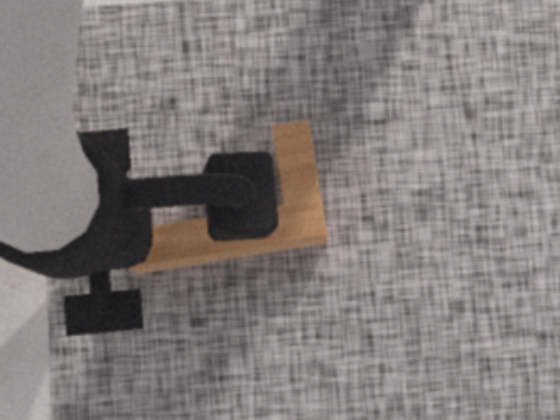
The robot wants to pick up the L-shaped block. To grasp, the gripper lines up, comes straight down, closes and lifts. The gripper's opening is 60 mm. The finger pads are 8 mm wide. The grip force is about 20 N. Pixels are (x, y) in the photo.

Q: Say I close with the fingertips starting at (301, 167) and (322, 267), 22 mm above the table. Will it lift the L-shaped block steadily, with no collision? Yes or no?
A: No
